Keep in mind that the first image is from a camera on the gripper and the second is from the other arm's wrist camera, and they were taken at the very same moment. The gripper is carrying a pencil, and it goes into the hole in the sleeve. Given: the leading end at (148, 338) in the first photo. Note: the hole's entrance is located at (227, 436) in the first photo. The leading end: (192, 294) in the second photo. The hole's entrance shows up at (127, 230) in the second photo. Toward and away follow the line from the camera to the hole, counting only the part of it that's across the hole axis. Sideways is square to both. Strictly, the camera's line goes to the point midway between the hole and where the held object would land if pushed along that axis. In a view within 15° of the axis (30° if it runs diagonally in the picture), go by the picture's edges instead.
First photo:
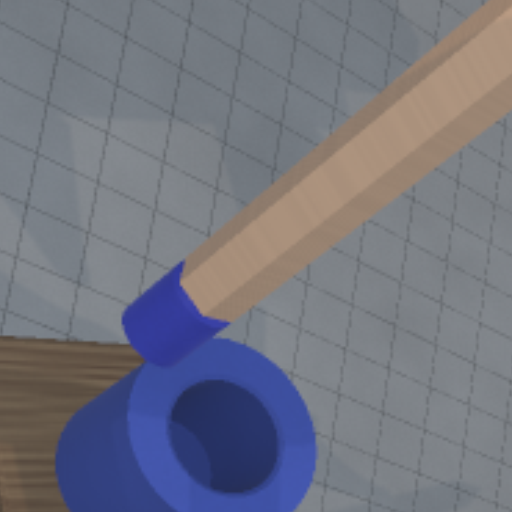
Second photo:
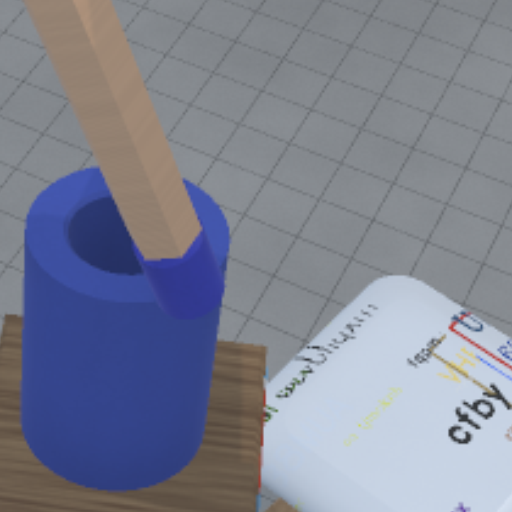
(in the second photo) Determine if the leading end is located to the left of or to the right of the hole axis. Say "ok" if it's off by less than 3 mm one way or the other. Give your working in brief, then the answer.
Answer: Leading end at (192, 294), hole at (127, 230)
Gap along the axis ≈ 1.6 mm
Pushed straight in, it lands at (191, 303)
Its miss has a component of 70.4 px to the right
Scale that way ≈ 7.83 px/mm
Offset = 70.4 / 7.83 = 9.0 mm
=> right
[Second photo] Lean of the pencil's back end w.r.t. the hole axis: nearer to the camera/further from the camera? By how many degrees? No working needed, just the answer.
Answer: nearer, 13°
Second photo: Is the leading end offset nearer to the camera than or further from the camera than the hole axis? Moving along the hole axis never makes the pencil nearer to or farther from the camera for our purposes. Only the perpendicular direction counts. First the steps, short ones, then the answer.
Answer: The second photo: leading end at (192, 294), hole at (127, 230)
The first photo: leading end at (148, 338), hole at (227, 436)
Let g be the gap along the axis, d the offset away from the second photo's camera, and s the offset to the right in the second photo
s ≈ 9.0 mm
In the second photo it looks -7.3 mm out along the axis: 0.74 g + 0.67 d - 0.02 s = -7.3
In the first photo it looks -14.8 mm across the axis (down is positive): 0.93 d - 0.38 s = -14.8
Solving: g = 1.5 mm, d = -12.2 mm
=> nearer
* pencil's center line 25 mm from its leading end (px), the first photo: (266, 244)
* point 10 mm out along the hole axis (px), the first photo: (255, 422)
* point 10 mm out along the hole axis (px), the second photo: (132, 172)
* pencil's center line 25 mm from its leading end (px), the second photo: (141, 174)
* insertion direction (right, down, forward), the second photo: [-0.04, 0.76, 0.64]
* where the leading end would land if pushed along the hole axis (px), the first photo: (145, 341)
